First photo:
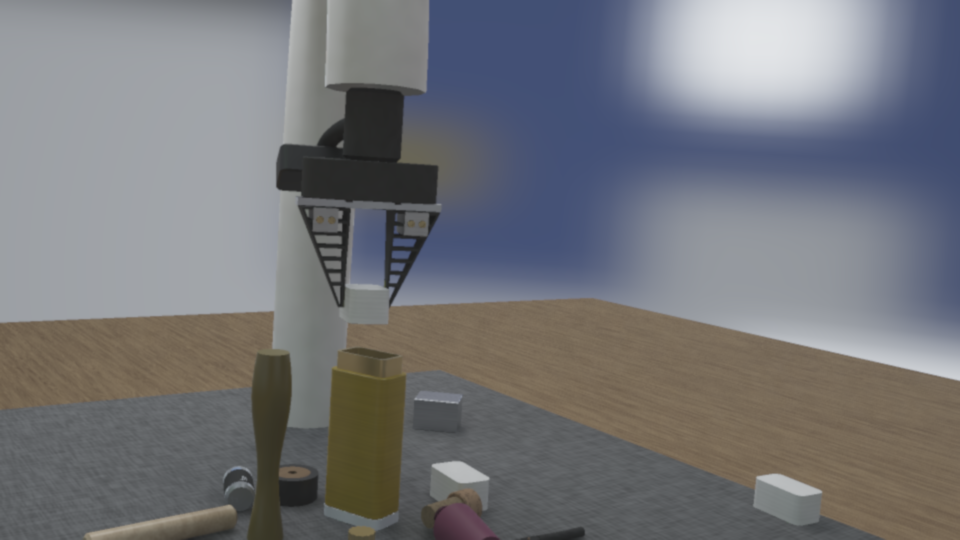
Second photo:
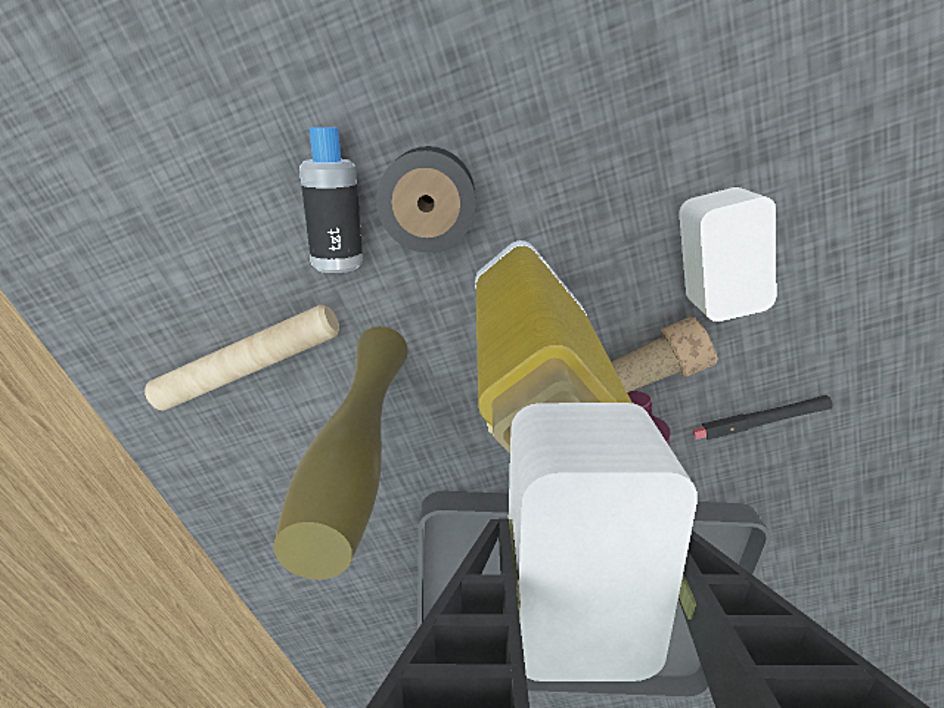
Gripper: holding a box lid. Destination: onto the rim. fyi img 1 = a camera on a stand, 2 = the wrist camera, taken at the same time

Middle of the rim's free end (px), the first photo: x=370, y=353
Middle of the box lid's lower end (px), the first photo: x=363, y=320
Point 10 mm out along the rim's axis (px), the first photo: x=370, y=339
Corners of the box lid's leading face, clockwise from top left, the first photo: x=338, y=316, x=375, y=317, x=389, y=324, x=349, y=324
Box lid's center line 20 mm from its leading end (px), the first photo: x=364, y=292
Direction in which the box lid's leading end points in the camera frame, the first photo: [-0.05, 1.00, 0.05]
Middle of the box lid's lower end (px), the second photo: x=574, y=500
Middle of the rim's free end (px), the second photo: x=577, y=459
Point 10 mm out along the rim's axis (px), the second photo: x=584, y=484
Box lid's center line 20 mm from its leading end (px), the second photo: x=594, y=570
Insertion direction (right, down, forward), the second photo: [0.01, -0.45, 0.89]
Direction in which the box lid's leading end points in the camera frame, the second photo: [0.00, -0.39, 0.92]
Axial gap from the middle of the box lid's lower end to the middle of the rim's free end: 22.4 mm
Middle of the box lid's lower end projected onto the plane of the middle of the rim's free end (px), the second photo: x=558, y=440
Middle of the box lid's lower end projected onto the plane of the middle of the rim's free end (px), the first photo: x=361, y=351
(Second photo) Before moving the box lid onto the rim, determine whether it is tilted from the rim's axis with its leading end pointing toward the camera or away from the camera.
Away
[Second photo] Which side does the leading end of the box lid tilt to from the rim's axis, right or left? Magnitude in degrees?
Left, 1 degree
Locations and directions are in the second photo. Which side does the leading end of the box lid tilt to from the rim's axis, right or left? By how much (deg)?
Left, 1 degree
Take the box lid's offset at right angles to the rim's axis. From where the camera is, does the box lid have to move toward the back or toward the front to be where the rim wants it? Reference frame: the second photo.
back
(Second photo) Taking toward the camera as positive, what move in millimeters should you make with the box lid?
-7.1 mm
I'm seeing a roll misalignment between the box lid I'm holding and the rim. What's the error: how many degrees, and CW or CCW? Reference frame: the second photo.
41° CW
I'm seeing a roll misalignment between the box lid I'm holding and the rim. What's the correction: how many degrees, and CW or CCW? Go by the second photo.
41° CCW
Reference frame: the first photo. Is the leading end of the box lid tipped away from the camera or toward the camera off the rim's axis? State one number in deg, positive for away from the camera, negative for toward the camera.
-4
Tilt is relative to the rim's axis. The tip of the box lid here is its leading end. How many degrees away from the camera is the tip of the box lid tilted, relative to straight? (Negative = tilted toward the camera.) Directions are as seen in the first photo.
-4°
